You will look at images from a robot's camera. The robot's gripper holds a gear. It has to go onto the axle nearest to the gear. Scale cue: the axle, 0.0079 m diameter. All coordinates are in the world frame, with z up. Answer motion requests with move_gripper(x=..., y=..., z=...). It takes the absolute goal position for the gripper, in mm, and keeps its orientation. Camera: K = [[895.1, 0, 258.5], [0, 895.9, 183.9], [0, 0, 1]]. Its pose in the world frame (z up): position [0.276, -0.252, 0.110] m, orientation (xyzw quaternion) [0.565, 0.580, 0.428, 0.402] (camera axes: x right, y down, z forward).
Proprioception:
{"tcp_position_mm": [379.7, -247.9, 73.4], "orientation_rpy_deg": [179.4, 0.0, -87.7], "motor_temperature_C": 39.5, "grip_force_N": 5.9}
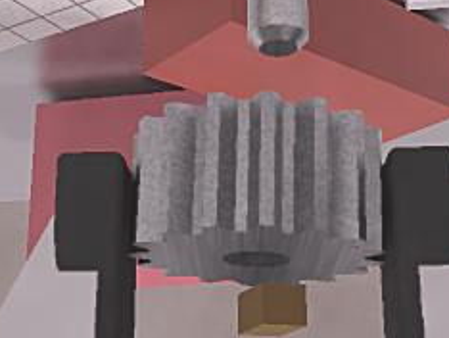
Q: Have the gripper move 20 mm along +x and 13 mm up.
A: move_gripper(x=399.7, y=-247.9, z=86.4)
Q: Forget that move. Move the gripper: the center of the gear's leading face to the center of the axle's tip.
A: move_gripper(x=378.2, y=-245.2, z=61.2)
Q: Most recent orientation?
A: [179.4, 0.0, -87.7]
